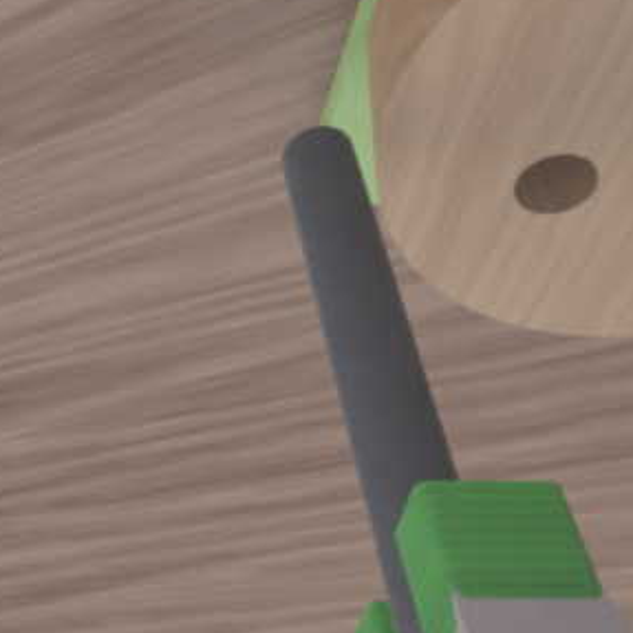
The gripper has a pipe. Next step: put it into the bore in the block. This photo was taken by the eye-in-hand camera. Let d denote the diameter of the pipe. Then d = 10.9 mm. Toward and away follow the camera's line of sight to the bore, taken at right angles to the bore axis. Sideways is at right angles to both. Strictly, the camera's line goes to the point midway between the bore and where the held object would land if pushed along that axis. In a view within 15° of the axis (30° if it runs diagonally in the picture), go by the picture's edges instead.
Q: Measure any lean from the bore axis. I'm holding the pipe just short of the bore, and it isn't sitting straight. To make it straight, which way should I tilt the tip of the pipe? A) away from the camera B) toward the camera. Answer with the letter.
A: B
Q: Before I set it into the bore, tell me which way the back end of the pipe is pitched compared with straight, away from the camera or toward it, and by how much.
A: Toward the camera by 4°
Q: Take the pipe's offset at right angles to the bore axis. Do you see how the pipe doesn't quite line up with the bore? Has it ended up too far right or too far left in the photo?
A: It's ended up too far left.
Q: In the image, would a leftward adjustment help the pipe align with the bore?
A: No
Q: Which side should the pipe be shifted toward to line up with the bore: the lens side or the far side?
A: the far side
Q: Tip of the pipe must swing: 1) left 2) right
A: 2
